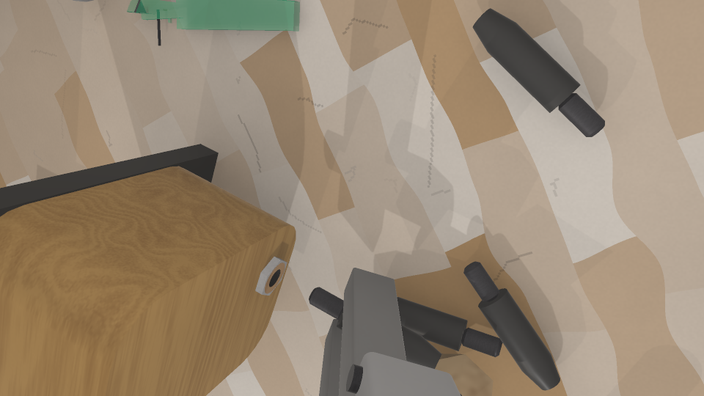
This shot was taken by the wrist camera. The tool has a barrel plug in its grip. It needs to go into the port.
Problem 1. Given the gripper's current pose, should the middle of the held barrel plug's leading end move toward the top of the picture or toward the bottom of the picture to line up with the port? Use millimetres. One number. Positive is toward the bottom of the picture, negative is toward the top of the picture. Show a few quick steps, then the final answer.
Leading end at (312, 294), port at (274, 278)
Gap along the axis ≈ 11.5 mm
Pushed straight in, it lands at (279, 275)
Its miss has a component of 4.6 px toward the top of the picture
Scale that way ≈ 3.5 px/mm
Offset = 4.6 / 3.5 = 1.3 mm
Final answer: +1.3
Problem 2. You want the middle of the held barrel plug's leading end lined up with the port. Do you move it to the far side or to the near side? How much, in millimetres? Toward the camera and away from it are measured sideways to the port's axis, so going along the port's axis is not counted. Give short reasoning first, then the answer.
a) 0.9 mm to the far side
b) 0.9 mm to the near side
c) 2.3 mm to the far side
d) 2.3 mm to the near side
Leading end at (312, 294), port at (274, 278)
Gap along the axis ≈ 11.5 mm
Pushed straight in, it lands at (279, 275)
Its miss has a component of 2.5 px to the far side
Scale that way ≈ 1.1 px/mm
Offset = 2.5 / 1.1 = 2.3 mm
Final answer: d
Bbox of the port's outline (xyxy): [268, 269, 280, 287]
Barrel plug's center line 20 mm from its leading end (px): (373, 328)
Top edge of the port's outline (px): (279, 269)
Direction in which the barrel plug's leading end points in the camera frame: [-0.86, -0.43, 0.27]
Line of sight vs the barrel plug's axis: 76°
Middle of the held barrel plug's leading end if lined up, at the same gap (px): (308, 297)
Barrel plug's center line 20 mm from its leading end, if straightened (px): (373, 328)
